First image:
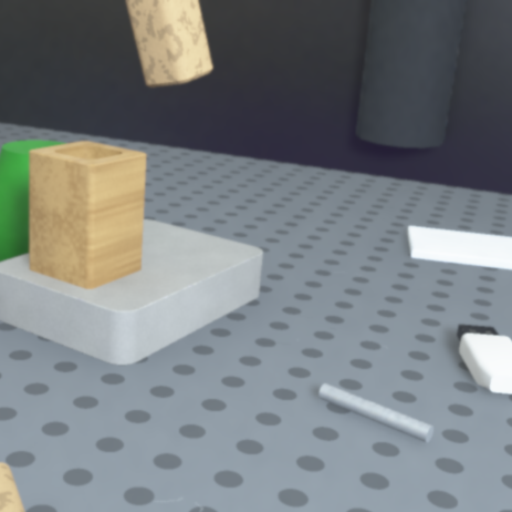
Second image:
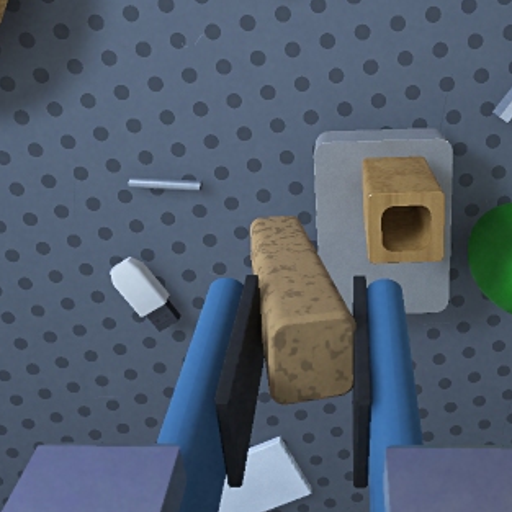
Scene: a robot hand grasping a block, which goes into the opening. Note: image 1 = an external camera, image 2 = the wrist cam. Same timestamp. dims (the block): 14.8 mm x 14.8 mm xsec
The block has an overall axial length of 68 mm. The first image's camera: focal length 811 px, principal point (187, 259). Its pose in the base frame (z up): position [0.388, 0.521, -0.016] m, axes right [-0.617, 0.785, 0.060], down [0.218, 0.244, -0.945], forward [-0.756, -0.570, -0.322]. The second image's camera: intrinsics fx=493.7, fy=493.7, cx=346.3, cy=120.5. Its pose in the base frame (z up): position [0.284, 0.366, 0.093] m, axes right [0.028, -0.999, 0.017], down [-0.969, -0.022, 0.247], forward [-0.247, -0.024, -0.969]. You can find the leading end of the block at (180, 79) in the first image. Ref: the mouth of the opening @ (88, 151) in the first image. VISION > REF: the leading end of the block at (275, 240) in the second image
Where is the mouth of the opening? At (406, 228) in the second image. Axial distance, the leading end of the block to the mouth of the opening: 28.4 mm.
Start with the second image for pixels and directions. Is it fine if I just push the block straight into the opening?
Not yet. Swing the block's back end 13 degrees left and 10 degrees farther from the camera, pivoting on its leading end. Twist it 2 degrees counterclockwise, as seen from its back end. Shift the block 42.8 mm right and 12.4 mm farther from the camera. Then guide it straight in.
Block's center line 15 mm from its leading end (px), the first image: (167, 23)
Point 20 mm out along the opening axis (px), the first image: (89, 88)
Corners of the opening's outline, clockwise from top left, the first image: (48, 151), (86, 144), (127, 152), (91, 160)
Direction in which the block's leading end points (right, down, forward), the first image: [0.23, 0.92, 0.33]
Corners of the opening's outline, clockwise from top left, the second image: (381, 206), (431, 204), (430, 250), (381, 252)
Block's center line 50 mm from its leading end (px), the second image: (299, 313)
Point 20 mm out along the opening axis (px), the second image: (414, 257)
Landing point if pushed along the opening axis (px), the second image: (285, 201)
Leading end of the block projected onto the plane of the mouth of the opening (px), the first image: (174, 182)
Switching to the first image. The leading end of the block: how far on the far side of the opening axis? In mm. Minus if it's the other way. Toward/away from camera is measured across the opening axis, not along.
-36.1
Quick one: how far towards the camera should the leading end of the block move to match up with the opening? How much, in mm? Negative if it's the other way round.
-36.1
